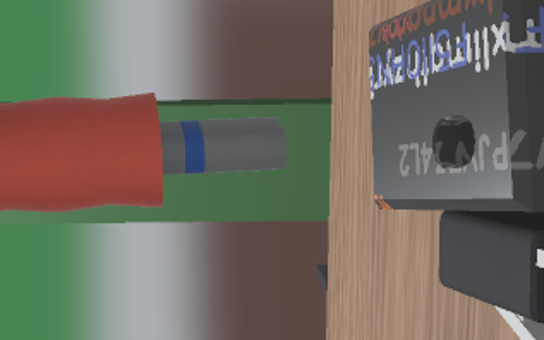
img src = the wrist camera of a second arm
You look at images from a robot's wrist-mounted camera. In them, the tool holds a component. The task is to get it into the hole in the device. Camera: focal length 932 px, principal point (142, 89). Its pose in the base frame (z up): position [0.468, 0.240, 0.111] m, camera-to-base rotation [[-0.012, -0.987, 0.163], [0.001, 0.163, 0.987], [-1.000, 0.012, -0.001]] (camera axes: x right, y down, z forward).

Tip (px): (280, 142)
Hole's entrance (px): (452, 142)
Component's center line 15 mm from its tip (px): (140, 149)
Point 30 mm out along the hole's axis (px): (182, 139)
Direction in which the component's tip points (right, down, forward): [1.00, -0.04, 0.04]
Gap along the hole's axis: 18.8 mm
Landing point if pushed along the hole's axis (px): (444, 143)
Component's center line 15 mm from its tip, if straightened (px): (142, 141)

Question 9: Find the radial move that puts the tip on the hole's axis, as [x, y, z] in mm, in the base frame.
[0.0, -1.9, -0.3]

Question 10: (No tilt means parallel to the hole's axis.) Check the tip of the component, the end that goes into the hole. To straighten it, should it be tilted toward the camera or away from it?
Away from it

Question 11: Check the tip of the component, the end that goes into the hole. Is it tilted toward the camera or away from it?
Toward the camera

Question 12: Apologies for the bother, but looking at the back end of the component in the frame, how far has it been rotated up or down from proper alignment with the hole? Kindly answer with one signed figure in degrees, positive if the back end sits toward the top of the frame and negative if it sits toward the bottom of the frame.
-3°

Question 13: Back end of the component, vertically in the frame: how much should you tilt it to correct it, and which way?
3°, up

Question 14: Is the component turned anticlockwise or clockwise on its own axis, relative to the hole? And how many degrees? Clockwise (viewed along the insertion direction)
23° clockwise

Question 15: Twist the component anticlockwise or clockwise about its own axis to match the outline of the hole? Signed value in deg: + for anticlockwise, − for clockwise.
23

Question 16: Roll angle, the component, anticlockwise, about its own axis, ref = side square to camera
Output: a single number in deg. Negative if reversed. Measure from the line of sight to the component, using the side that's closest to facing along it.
-20

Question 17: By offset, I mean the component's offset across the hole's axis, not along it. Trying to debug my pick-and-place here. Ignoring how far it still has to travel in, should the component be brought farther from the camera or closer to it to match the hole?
Closer

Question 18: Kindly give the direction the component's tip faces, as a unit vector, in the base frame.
[0.04, 0.04, -1.00]

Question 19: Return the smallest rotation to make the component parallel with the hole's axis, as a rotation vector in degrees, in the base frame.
[8, 2, 0]
